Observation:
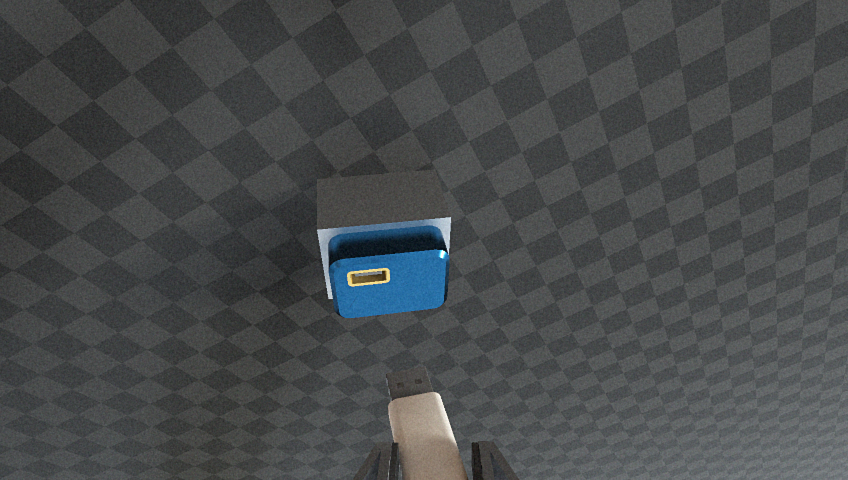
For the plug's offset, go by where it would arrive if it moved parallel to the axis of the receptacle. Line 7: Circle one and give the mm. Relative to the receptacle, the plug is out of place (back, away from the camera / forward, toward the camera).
Back, away from the camera, 4.2 mm

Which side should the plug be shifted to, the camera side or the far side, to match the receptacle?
The camera side, 4.2 mm.

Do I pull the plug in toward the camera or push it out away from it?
Pull it in toward the camera, 4.2 mm.

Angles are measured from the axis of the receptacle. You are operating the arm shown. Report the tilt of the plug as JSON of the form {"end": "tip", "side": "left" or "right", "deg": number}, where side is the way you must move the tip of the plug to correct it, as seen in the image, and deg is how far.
{"end": "tip", "side": "right", "deg": 4}

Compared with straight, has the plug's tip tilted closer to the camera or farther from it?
Farther from the camera.

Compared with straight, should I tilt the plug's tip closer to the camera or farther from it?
Closer to the camera.

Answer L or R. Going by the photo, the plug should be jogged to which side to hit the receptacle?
L

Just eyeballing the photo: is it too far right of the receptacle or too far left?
It's too far right.
